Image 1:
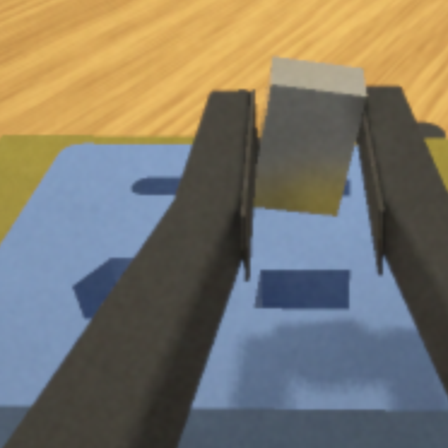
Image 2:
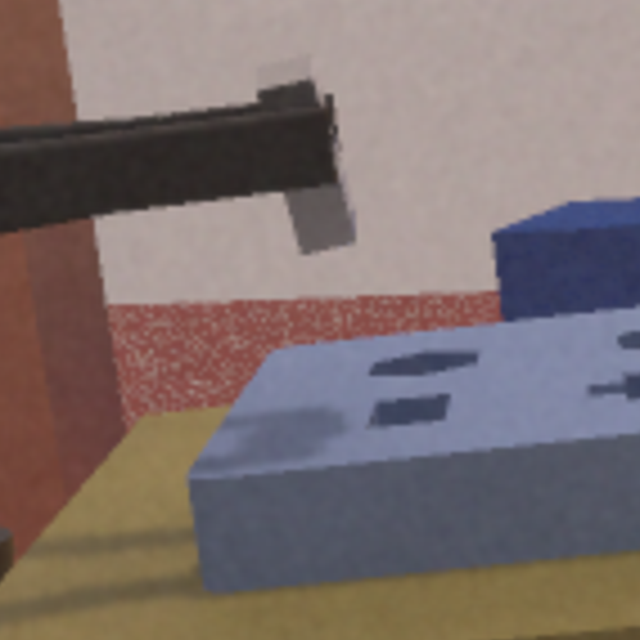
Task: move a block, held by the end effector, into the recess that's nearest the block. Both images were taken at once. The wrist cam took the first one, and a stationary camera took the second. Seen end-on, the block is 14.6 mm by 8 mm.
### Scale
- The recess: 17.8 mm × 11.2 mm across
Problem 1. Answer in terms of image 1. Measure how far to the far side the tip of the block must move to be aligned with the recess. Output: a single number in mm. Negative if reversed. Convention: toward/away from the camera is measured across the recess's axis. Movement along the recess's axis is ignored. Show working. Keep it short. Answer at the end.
Image 1: tip at x=293, y=196, recess at x=303, y=288
Image 2: tip at x=328, y=233, recess at x=409, y=410
Let g be the gap along the axis, d the offset away from image 1's camera, and s the offset to the right in image 1
s ≈ -1.3 mm
In image 1 it looks 15.1 mm out along the axis: 0.76 g + 0.65 d = 15.1
In image 2 it looks -8.1 mm across the axis (right is positive): 1.0 d - 0.02 s = -8.1
Solving: g = 26.8 mm, d = -8.1 mm
Answer: 8.1
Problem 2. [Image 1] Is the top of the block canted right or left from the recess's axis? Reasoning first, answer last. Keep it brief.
Tip at x=293, y=196
20 mm back along its center line: x=313, y=99
If it were straight, that would be at x=290, y=90
The difference has a component of 22.8 px right
At about 6.36 px/mm, that's 22.8 / 6.36 = 3.6 mm
Its top leans asin(3.6 / 20) = 10° that way, so its tip points left
Answer: right
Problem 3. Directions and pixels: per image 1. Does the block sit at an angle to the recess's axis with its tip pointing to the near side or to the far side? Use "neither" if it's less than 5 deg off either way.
far side
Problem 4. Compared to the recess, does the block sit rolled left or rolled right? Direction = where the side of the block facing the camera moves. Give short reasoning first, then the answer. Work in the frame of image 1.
Across its tip, its midline runs from x=250, y=191 to x=336, y=200
Matched to the recess, that would run from x=251, y=189 to x=336, y=202
So it's rolled about 5° right
Answer: right
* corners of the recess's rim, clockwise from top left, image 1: x=260, y=269, x=349, y=270, x=349, y=309, x=253, y=308
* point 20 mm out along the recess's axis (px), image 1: x=301, y=201
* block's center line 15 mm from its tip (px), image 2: x=301, y=135
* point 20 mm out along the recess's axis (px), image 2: x=391, y=275
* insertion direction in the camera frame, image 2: [0.12, 0.98, 0.18]
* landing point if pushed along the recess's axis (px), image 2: x=353, y=415
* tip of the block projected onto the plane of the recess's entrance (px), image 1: x=297, y=319
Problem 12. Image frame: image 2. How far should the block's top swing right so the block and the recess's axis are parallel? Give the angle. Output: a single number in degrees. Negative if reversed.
7
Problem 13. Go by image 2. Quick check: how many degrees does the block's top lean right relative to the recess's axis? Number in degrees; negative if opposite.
-7
